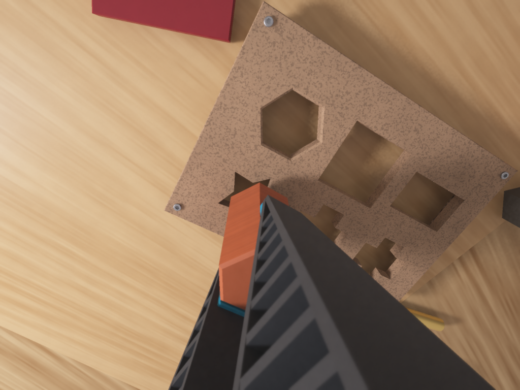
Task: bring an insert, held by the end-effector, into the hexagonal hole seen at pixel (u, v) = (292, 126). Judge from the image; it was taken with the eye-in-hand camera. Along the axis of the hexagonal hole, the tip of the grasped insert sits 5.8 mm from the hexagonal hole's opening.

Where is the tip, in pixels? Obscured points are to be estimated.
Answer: (258, 210)
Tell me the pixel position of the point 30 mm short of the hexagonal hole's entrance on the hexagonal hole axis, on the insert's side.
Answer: (303, 139)
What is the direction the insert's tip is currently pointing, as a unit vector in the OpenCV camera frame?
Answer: [-0.01, -0.45, 0.89]
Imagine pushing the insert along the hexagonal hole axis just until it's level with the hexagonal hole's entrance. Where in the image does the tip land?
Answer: (258, 205)
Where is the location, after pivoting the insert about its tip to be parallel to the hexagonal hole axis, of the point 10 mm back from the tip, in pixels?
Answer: (259, 219)
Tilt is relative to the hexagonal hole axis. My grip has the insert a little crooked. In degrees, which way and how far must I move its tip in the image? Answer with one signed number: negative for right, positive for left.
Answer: 3.4°
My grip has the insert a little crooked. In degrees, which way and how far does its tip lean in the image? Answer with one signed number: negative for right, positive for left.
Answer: -3.4°
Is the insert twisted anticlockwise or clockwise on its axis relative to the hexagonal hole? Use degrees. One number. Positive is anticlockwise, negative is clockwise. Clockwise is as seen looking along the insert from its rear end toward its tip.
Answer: -2.4
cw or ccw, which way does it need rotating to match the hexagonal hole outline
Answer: ccw
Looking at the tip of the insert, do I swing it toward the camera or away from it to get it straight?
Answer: Away
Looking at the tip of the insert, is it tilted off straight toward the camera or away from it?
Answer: Toward
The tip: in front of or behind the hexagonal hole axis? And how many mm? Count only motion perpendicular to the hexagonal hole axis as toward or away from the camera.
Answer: Behind, 34.3 mm
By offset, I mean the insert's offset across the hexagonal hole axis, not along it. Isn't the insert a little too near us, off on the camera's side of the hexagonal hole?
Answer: No
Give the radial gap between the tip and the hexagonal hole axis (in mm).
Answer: 44.0 mm
